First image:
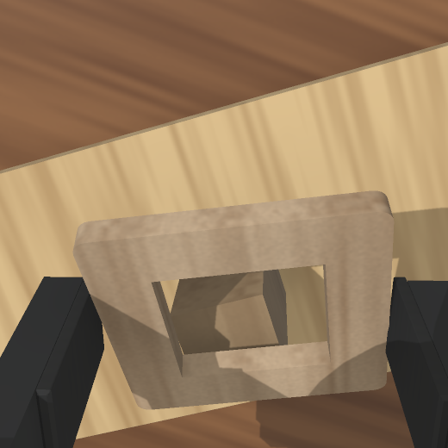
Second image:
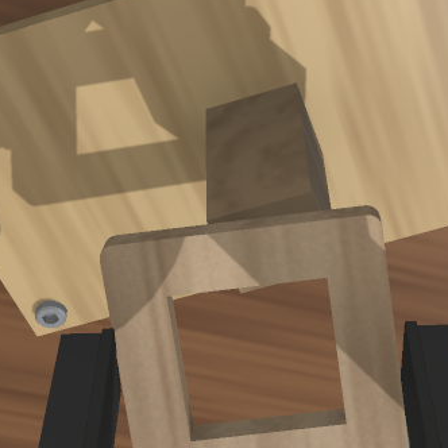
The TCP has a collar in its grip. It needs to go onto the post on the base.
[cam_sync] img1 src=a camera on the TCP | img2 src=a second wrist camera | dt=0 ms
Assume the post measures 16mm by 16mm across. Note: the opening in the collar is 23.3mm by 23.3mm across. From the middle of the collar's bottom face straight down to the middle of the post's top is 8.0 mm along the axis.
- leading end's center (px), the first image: (246, 302)
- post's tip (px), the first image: (229, 346)
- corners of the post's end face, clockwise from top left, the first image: (169, 316), (262, 294), (289, 374), (199, 394)
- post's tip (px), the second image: (274, 244)
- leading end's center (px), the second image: (258, 347)
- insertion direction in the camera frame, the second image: [-0.06, -0.53, 0.84]
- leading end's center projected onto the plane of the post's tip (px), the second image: (256, 306)
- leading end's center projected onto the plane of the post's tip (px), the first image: (248, 277)

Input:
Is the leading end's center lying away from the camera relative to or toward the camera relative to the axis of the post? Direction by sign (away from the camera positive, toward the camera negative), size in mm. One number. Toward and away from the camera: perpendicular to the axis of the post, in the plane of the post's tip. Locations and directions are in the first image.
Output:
-13.3

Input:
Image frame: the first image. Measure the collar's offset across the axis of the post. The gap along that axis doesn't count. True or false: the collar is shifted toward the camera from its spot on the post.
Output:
True

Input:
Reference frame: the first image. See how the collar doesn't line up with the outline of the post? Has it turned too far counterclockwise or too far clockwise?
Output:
clockwise

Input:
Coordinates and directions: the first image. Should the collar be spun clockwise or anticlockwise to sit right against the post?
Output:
anticlockwise

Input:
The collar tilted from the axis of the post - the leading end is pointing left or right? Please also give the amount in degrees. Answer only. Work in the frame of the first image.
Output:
left, 6°

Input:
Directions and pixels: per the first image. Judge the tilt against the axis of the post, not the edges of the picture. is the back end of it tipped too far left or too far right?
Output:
right

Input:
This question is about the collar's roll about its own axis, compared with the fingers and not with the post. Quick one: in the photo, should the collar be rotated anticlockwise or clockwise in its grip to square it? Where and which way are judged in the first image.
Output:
It should be rotated clockwise in its grip.

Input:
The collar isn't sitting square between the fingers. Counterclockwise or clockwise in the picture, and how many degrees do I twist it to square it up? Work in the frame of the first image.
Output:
Clockwise, 7°

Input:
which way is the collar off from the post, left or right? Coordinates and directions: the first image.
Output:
right

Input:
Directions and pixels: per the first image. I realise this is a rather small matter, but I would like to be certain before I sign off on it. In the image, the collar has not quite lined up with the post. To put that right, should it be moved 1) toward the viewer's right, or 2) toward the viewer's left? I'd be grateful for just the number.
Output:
2

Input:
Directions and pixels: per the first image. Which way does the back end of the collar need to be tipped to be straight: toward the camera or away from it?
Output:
The back end needs to be tipped toward the camera.

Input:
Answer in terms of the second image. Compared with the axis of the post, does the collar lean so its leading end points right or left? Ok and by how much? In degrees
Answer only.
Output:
right, 3°

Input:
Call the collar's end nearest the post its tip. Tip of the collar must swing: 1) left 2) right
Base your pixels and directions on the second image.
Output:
1
